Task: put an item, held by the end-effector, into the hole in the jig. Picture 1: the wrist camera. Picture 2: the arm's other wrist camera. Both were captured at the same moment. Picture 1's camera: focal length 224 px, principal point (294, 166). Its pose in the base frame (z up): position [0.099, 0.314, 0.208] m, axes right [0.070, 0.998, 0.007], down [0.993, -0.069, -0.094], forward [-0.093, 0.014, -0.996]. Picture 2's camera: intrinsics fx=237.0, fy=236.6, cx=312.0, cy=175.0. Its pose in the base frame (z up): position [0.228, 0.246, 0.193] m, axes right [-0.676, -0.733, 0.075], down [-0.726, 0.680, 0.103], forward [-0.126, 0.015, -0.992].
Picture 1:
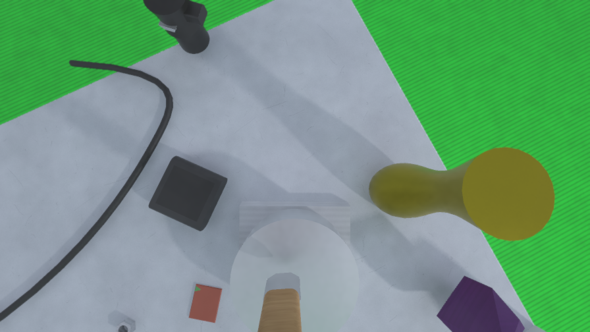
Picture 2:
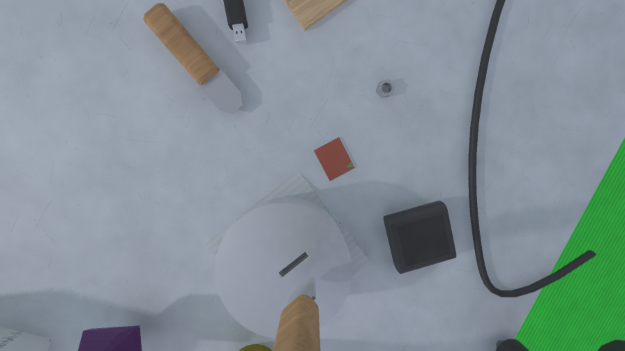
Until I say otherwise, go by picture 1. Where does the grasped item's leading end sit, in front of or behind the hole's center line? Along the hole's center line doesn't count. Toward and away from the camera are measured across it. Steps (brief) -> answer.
Picture 1: leading end at (283, 273), hole at (283, 282)
Picture 2: leading end at (302, 282), hole at (293, 264)
Let g be the gap along the axis, d the offset away from picture 1's camera, and s the offset to the right in picture 1
s ≈ -0.5 mm
In picture 1 it looks -5.3 mm out along the axis: 0.47 g + 0.88 d = -5.3
In picture 2 it looks 10.3 mm out along the axis: 0.38 g - 0.67 d + 0.64 s = 10.3
Solving: g = 8.9 mm, d = -10.8 mm
Answer: in front

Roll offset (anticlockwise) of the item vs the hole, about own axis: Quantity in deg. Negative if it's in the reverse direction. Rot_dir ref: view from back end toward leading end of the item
4
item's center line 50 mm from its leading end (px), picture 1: (280, 323)
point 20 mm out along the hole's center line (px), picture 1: (282, 297)
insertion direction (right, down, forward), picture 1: [-0.01, -0.01, 1.00]
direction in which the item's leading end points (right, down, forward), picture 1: [-0.02, -0.01, 1.00]
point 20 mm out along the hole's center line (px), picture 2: (291, 277)
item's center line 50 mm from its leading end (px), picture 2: (297, 335)
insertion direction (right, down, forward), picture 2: [-0.01, -0.02, 1.00]
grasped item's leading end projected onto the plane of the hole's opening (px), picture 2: (302, 276)
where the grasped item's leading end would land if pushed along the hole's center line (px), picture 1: (284, 267)

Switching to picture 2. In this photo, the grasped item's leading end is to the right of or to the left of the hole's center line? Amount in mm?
right, 7.3 mm

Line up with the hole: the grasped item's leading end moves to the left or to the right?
left
